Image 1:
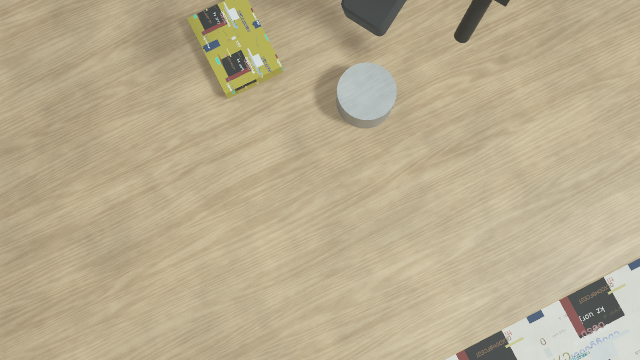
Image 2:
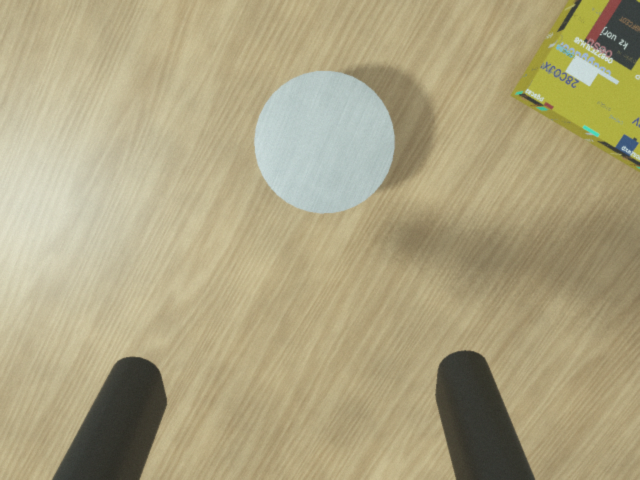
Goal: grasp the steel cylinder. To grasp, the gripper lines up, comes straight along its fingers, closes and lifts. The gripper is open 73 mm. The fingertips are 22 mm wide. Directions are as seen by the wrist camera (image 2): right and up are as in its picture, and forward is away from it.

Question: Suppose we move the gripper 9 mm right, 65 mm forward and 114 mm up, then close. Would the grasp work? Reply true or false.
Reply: false

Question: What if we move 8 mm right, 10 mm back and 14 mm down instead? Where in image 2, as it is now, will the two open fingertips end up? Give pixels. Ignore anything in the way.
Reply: [184, 449] and [475, 445]

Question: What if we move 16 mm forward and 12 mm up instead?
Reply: [182, 328] and [422, 323]
